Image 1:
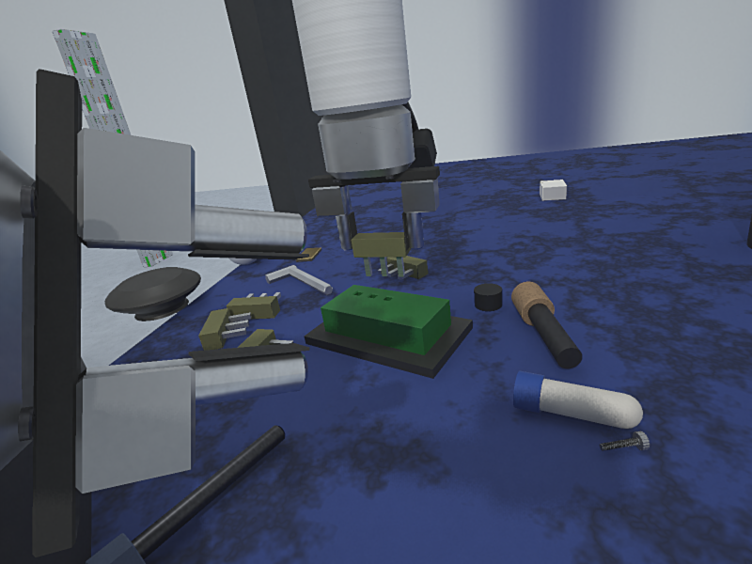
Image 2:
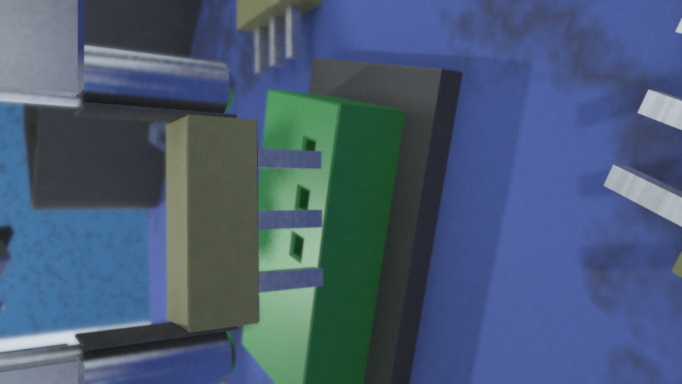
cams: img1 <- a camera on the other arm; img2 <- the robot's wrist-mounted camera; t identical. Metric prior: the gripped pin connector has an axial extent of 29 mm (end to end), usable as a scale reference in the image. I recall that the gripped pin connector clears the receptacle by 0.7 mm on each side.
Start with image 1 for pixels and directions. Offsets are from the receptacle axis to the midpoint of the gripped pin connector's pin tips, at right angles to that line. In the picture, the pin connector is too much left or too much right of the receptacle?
Too much right

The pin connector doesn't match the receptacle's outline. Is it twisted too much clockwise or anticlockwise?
anticlockwise

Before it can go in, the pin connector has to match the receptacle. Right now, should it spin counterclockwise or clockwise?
clockwise

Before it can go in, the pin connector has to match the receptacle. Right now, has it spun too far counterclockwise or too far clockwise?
counterclockwise

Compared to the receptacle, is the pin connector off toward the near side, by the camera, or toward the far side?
Toward the far side, 16 mm.

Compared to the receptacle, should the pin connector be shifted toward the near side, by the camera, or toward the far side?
Toward the near side, 16 mm.

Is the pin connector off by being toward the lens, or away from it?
Away from the lens, 16 mm.
